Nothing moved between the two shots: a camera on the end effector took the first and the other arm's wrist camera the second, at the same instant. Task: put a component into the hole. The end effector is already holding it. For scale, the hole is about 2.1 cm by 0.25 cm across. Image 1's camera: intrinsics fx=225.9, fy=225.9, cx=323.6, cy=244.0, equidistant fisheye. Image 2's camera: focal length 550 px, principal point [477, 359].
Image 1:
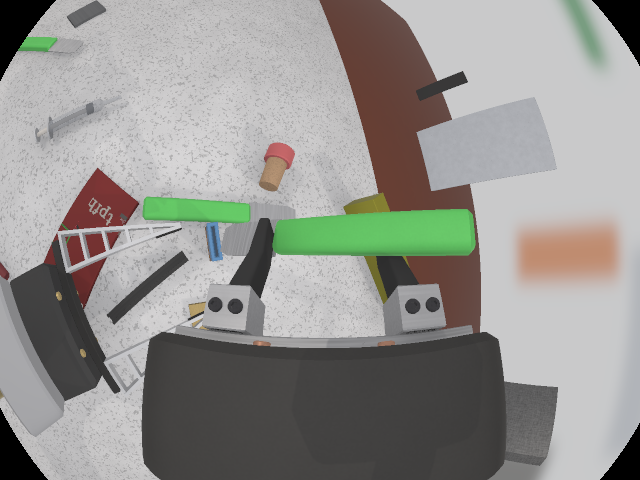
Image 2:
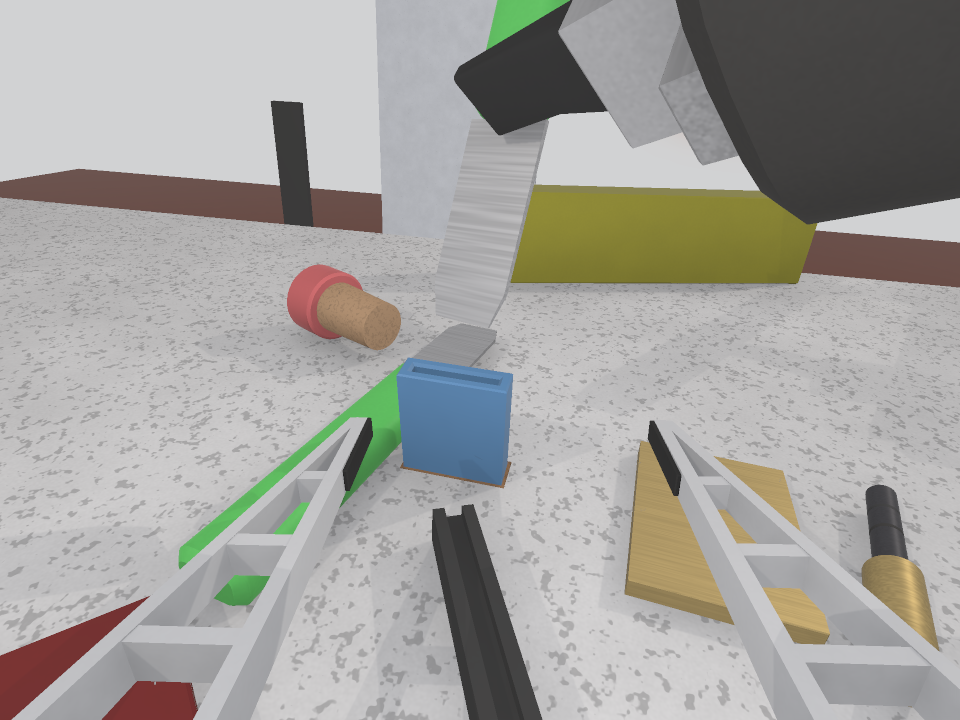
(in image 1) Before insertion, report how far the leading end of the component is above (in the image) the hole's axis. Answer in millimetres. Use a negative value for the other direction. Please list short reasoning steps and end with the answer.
Tip at [223, 239], hole at [214, 241]
Gap along the axis ≈ 11.4 mm
Pushed straight in, it lands at [221, 240]
Its miss has a component of 0.8 px toward the top of the picture
Scale that way ≈ 1.47 px/mm
Offset = 0.8 / 1.47 = 0.5 mm
=> 0.5
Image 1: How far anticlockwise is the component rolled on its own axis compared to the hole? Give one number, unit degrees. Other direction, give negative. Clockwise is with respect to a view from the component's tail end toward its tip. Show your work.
Across its tip, its midline runs from [220, 251] to [225, 228]
Matched to the hole, that would run from [224, 251] to [221, 228]
So it's rolled about 25° clockwise
=> -25
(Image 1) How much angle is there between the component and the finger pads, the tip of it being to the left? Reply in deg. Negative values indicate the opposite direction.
63
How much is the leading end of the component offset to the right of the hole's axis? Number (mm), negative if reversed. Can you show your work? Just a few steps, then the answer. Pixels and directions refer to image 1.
Tip at [223, 239], hole at [214, 241]
Gap along the axis ≈ 11.4 mm
Pushed straight in, it lands at [221, 240]
Its miss has a component of 6.7 px to the right
Scale that way ≈ 1.41 px/mm
Offset = 6.7 / 1.41 = 4.8 mm
=> 4.8
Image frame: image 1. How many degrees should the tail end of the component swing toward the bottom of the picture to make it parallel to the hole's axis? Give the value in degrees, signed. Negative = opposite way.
0
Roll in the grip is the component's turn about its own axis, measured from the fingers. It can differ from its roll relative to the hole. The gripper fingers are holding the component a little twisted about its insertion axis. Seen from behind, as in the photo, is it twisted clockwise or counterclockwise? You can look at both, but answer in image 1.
Clockwise
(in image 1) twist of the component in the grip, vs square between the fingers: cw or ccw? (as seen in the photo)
cw
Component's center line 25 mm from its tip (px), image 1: [249, 238]
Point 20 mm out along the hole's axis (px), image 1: [216, 239]
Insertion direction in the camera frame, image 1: [-0.52, 0.04, 0.85]
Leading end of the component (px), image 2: [461, 321]
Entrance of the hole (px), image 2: [455, 373]
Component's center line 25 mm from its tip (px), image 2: [486, 214]
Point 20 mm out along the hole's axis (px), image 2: [454, 297]
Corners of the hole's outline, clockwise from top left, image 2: [414, 363], [500, 377], [497, 383], [410, 369]
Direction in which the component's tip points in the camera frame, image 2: [-0.23, 0.97, 0.08]
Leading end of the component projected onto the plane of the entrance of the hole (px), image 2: [461, 362]
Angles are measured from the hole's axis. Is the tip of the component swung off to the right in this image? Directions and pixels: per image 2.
No.
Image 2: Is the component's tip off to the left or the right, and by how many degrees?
The left, 13°
